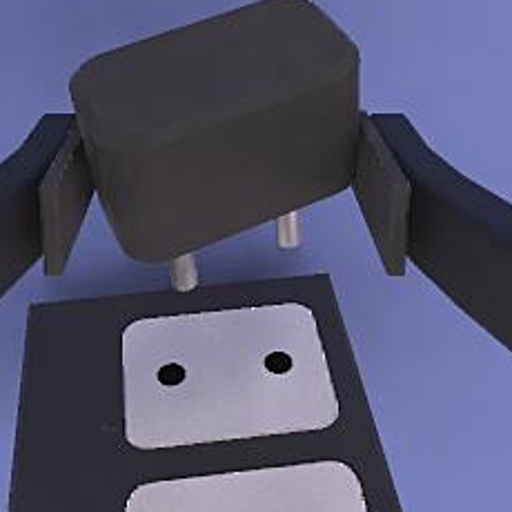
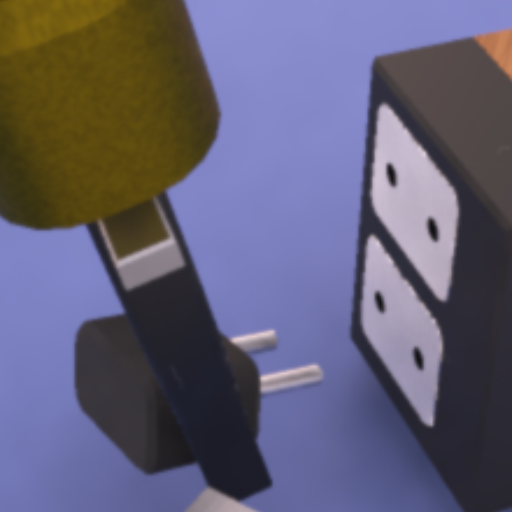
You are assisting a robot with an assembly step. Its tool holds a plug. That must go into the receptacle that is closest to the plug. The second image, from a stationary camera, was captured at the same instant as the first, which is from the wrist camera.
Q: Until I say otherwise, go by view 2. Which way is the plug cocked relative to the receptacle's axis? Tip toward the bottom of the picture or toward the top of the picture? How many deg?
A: 3 degrees down
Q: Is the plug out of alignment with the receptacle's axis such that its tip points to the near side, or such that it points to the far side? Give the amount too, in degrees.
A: 9 degrees to the far side
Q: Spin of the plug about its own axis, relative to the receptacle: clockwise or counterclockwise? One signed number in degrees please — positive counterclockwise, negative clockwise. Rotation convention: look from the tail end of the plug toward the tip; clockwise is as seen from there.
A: 17
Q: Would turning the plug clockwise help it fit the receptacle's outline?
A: Yes.
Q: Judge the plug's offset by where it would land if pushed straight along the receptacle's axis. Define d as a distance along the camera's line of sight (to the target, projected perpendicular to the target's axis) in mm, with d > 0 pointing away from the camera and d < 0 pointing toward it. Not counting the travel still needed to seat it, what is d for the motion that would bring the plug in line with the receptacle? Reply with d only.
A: -4.2
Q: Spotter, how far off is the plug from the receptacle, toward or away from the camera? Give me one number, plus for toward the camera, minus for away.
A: -4.2 mm
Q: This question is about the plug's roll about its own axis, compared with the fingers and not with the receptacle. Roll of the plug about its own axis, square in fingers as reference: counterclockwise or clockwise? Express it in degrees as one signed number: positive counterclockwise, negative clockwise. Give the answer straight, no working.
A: 24
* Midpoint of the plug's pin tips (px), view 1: (237, 260)
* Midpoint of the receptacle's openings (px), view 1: (225, 368)
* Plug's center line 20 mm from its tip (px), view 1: (227, 176)
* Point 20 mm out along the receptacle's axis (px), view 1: (221, 285)
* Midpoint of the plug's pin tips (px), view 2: (296, 356)
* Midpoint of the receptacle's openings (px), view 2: (398, 329)
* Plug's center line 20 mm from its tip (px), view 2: (211, 375)
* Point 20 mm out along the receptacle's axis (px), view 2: (313, 353)
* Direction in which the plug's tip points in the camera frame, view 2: [0.83, -0.10, 0.54]
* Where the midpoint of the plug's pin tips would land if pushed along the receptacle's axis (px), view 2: (391, 330)
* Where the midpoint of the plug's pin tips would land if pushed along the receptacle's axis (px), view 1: (241, 354)
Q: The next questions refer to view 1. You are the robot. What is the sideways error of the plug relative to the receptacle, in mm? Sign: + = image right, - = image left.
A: +2.9 mm
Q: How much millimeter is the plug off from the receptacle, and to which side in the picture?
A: 2.9 mm to the right
